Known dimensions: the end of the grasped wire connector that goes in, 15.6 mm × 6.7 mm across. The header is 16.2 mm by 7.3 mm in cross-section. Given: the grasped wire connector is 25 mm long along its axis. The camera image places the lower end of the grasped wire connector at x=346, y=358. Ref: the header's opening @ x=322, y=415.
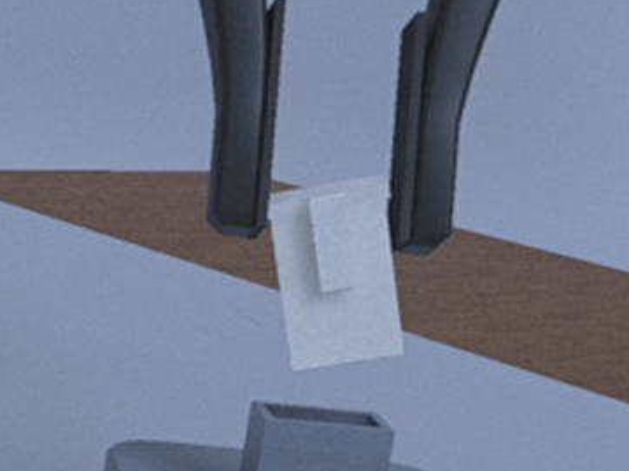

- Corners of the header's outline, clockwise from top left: x=262, y=404, x=369, y=413, x=383, y=427, x=273, y=417
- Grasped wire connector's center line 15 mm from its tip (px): x=332, y=257
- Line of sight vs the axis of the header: 75.9°
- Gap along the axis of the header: 9 mm
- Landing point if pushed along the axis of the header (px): x=334, y=419
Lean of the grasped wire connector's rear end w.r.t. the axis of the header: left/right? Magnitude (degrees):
16.9° left
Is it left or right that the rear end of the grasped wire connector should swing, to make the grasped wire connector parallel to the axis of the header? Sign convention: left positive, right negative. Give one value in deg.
-16.9
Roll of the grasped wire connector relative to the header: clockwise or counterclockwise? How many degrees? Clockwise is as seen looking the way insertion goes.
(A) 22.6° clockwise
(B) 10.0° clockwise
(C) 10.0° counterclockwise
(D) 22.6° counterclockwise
B
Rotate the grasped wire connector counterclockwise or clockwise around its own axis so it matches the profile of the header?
Counterclockwise
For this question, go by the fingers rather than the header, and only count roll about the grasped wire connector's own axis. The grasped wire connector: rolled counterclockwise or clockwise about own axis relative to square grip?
Clockwise
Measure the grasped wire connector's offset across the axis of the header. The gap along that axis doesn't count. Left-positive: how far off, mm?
-2 mm
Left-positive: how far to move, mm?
2 mm
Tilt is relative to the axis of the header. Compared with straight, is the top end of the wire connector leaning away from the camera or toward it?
Toward
